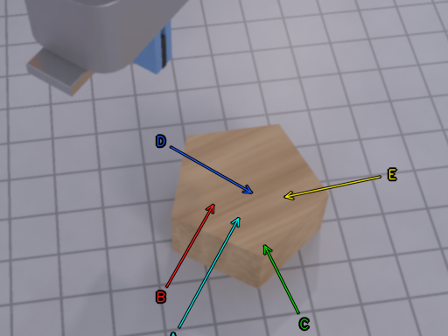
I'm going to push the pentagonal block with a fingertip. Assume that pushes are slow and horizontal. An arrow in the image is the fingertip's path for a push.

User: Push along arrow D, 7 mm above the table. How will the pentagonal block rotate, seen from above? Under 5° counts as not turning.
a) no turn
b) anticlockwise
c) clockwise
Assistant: c
